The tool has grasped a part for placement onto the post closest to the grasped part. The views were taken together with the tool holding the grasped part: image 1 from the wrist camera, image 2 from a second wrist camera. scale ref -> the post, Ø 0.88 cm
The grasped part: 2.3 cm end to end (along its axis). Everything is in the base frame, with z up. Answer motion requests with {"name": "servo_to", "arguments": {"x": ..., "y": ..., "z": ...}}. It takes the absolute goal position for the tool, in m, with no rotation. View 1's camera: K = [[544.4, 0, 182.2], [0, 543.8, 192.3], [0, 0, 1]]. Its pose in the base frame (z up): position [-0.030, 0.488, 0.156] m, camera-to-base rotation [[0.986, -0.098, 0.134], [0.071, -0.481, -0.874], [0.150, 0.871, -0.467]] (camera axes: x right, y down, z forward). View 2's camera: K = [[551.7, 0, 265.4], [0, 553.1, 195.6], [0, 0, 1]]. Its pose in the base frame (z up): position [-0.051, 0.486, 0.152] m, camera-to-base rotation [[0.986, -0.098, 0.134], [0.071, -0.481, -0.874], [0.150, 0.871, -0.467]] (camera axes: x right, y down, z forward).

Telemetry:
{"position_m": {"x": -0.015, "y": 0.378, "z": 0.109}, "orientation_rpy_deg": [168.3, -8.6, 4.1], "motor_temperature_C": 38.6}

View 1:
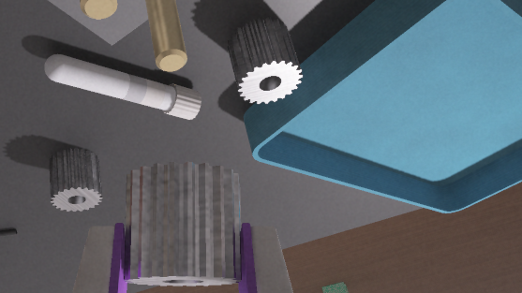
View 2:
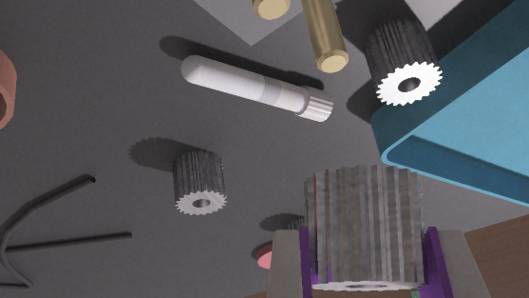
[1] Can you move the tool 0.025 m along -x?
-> {"name": "servo_to", "arguments": {"x": -0.040, "y": 0.378, "z": 0.109}}
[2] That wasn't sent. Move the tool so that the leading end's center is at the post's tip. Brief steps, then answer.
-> Now at {"x": -0.015, "y": 0.378, "z": 0.109}
Move by {"x": 0.004, "y": -0.007, "z": -0.041}
x: -0.015 + 0.004 = -0.011
y: 0.378 - 0.007 = 0.371
z: 0.109 - 0.041 = 0.068
Final answer: {"name": "servo_to", "arguments": {"x": -0.011, "y": 0.371, "z": 0.068}}
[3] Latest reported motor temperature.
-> 38.6 C
